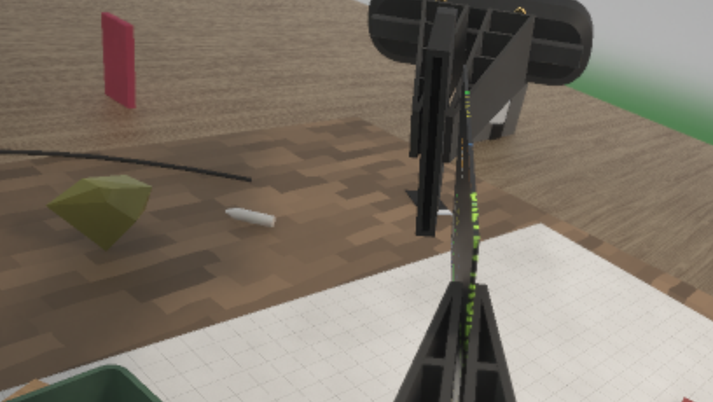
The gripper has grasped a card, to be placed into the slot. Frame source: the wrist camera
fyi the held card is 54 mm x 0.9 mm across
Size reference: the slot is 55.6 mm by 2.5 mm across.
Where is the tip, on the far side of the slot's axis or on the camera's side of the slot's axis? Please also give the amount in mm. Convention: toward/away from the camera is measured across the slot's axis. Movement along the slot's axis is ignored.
camera's side, 3 mm

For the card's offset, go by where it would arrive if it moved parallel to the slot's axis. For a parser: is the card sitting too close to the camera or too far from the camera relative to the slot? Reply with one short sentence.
It is too close to the camera.

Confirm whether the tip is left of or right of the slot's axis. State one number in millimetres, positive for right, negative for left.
+8

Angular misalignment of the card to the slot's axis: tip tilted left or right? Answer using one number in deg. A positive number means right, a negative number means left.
-3

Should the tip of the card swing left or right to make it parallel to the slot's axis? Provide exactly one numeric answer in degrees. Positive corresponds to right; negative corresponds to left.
+3

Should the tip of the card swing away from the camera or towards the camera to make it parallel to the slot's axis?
towards

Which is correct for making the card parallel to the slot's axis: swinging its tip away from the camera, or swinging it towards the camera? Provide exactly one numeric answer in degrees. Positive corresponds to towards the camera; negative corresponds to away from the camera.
+2

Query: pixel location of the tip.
(458, 160)

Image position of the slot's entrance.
(430, 152)

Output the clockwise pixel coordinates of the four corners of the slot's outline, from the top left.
(432, 57), (442, 58), (429, 231), (421, 231)

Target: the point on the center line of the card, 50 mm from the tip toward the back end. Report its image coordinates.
(461, 257)

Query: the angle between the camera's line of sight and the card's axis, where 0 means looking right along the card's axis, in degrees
25 degrees

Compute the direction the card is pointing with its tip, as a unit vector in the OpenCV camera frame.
[-0.03, -0.61, 0.79]

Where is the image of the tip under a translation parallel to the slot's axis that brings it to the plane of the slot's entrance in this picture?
(459, 147)

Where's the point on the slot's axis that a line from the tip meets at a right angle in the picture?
(428, 165)

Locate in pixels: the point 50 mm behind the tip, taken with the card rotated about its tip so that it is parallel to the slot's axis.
(447, 261)

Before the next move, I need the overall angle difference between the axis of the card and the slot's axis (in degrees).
4 degrees
